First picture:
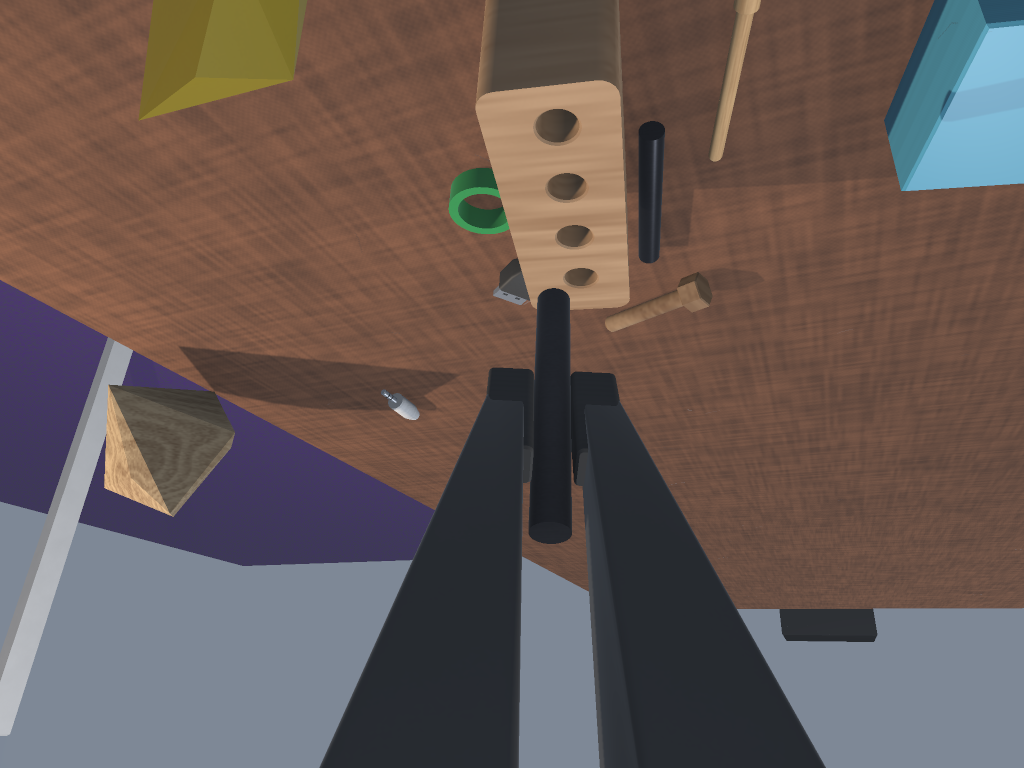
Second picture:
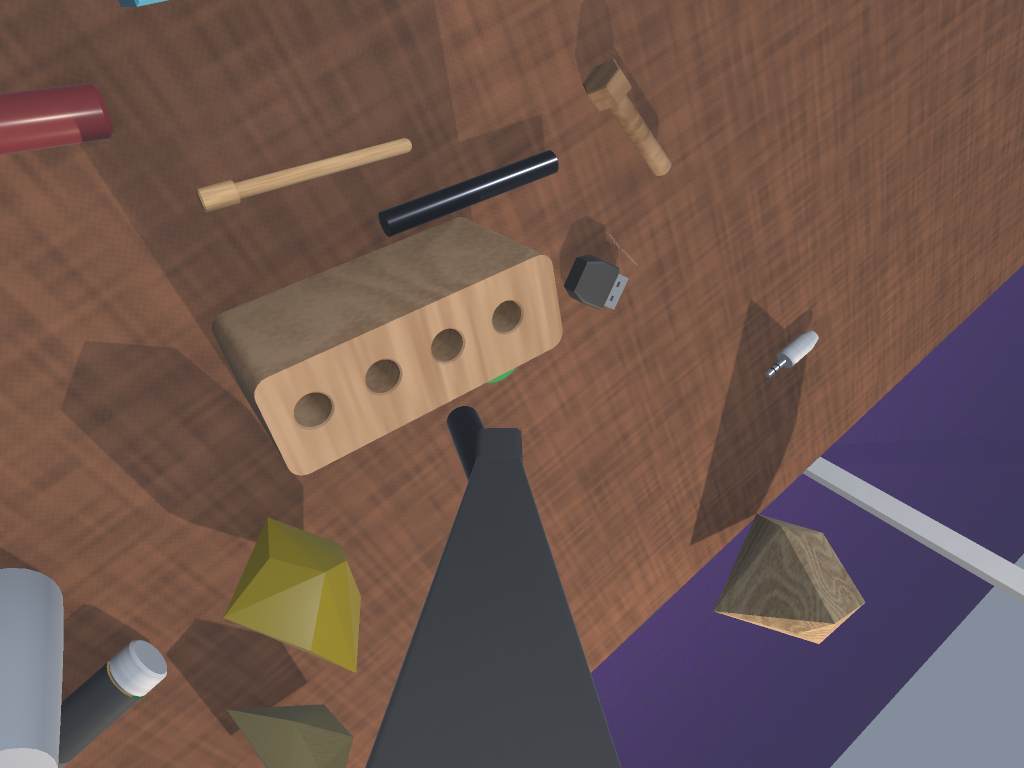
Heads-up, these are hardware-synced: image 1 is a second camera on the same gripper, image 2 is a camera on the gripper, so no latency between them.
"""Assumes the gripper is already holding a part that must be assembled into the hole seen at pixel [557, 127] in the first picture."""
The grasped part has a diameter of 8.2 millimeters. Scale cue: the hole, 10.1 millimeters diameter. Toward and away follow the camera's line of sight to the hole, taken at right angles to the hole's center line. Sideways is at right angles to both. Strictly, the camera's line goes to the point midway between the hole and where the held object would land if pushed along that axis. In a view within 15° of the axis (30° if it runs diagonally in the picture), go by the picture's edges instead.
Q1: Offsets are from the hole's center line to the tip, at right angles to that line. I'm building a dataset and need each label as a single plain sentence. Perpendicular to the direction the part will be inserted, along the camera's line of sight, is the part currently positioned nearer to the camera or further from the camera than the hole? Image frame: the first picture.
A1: It is positioned further from the camera.
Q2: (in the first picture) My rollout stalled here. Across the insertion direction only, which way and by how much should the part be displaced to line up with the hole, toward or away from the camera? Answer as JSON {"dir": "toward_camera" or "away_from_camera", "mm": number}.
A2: {"dir": "toward_camera", "mm": 29}
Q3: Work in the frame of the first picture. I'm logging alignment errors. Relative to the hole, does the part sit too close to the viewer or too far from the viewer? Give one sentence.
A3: It sits too far from the viewer.
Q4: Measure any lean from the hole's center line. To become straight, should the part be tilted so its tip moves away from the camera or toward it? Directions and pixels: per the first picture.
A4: It should be tilted so its tip moves toward the camera.
